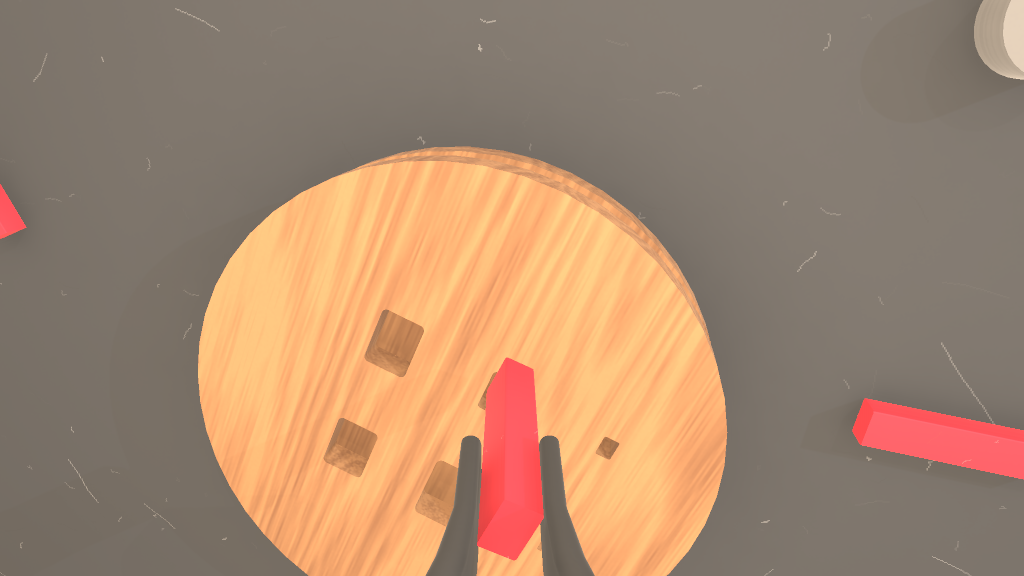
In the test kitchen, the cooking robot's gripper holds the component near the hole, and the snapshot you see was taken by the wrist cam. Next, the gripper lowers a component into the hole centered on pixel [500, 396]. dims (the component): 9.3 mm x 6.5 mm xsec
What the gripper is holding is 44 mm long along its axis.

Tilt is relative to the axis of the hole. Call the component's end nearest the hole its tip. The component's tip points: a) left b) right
a
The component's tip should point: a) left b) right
b
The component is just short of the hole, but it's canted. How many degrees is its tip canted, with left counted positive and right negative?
+10°
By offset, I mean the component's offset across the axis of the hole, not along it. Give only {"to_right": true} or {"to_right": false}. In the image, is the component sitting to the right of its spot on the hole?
{"to_right": true}
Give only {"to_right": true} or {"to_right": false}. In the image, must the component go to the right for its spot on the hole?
{"to_right": false}
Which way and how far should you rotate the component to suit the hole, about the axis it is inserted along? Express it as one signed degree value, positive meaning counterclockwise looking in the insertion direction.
+3°
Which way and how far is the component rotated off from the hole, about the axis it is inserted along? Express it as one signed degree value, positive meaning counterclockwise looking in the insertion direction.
-3°
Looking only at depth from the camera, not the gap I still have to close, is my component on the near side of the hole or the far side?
It's on the near side.
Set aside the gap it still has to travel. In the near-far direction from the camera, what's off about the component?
It's too near the camera.
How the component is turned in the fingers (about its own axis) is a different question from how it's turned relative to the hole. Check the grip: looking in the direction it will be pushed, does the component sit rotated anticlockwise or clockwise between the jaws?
It sits rotated clockwise between the jaws.
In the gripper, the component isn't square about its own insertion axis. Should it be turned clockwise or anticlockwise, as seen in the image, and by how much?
anticlockwise, 27°
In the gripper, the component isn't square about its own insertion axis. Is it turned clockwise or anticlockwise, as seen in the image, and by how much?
clockwise, 27°
